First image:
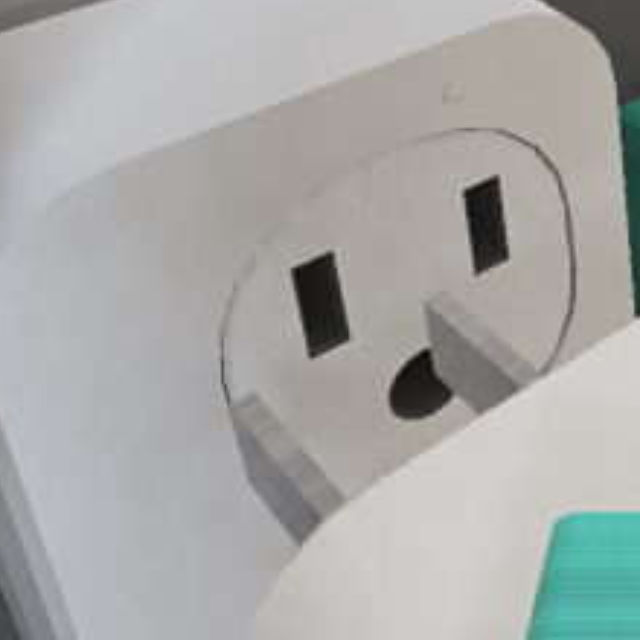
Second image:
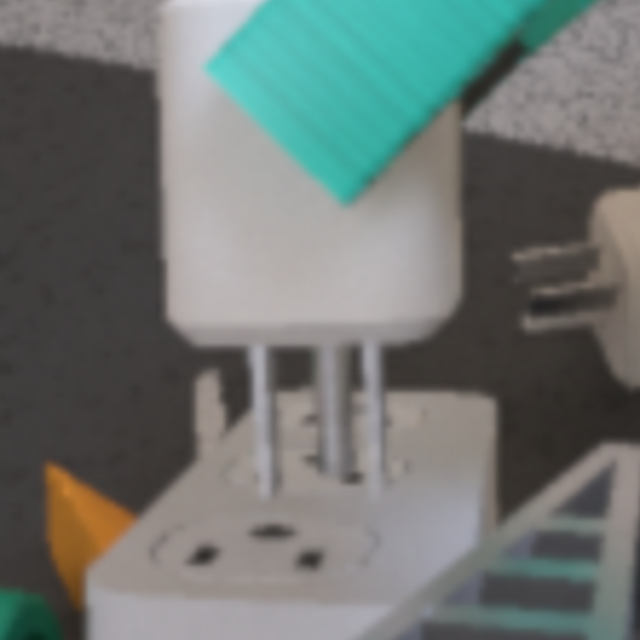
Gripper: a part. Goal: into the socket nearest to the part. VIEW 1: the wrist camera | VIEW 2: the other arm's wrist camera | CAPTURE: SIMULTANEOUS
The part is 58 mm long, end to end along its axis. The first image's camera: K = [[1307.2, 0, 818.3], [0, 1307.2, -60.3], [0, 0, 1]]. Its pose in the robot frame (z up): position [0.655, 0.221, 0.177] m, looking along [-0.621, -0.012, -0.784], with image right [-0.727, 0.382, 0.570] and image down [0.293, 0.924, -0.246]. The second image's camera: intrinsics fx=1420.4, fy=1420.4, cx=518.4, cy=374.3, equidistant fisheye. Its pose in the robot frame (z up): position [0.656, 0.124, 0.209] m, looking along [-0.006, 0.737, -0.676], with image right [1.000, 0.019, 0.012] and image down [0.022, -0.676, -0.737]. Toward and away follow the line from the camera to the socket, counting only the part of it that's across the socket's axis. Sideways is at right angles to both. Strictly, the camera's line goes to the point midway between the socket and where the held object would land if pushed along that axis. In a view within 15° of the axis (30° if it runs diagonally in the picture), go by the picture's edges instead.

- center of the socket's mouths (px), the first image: (417, 320)
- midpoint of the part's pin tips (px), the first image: (359, 439)
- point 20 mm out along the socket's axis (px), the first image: (571, 478)
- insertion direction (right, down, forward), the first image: [-0.69, -0.30, 0.66]
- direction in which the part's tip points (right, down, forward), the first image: [-0.72, -0.30, 0.63]
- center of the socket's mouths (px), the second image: (264, 545)
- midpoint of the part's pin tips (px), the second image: (331, 485)
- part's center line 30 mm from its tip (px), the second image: (320, 232)
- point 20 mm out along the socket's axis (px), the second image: (262, 382)
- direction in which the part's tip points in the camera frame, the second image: [0.02, 0.99, 0.15]
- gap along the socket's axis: 7.8 mm
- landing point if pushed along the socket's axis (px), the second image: (331, 547)
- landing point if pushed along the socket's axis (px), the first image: (307, 376)
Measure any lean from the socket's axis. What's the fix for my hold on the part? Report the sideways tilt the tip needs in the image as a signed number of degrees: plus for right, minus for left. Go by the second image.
-2°
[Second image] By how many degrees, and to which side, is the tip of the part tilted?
2° to the right
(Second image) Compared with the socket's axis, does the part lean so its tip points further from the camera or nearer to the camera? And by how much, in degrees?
nearer, 1°
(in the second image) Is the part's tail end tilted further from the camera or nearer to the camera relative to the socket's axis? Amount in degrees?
further, 1°
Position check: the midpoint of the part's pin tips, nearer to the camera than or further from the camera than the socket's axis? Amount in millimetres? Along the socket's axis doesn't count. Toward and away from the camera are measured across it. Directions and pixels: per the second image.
nearer, 1.4 mm
